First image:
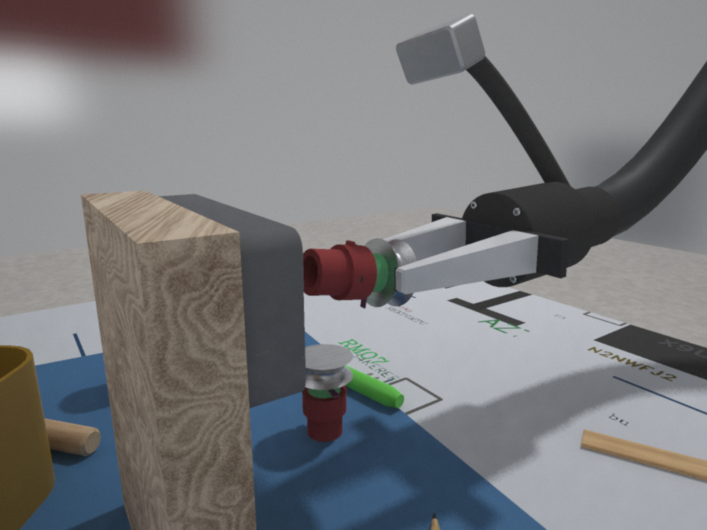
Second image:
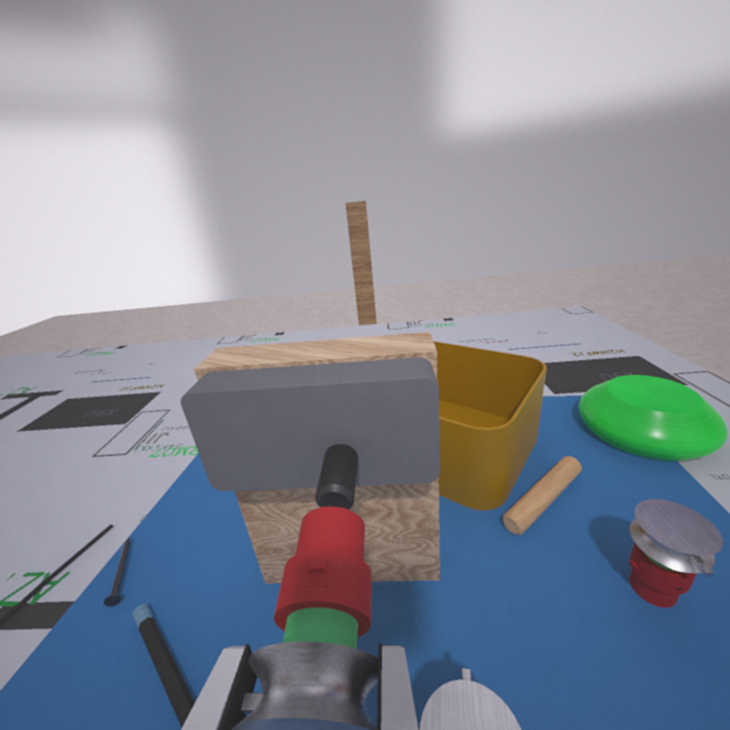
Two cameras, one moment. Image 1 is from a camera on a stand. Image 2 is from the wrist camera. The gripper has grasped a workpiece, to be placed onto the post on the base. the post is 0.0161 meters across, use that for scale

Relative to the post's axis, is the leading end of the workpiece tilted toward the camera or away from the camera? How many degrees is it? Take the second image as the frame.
9° toward
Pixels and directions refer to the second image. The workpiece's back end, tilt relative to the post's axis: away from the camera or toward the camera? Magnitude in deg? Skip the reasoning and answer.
9° away
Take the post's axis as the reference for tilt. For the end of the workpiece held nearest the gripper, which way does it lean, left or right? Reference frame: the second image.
right
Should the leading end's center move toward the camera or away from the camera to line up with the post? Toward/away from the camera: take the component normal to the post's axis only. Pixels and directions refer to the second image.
Away
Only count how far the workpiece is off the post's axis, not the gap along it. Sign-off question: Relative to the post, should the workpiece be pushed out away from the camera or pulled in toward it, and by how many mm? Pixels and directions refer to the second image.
Out away from the camera, 1.5 mm
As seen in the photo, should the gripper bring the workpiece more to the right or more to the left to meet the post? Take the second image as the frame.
It should bring it more to the left.
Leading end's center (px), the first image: (309, 272)
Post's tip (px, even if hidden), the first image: (289, 278)
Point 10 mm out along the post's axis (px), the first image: (307, 275)
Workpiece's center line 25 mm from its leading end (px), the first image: (350, 272)
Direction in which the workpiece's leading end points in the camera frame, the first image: [-0.82, -0.02, -0.57]
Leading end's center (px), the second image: (333, 525)
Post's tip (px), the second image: (334, 503)
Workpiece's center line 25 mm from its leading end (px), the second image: (325, 600)
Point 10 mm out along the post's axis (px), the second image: (330, 523)
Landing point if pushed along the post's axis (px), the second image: (337, 500)
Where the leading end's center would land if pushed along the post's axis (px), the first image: (288, 275)
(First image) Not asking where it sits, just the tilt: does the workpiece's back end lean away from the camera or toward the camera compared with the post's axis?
Away
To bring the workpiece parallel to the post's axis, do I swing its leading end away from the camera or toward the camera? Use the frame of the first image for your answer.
Away
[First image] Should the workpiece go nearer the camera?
Yes
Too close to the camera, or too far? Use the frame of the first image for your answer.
Too far.
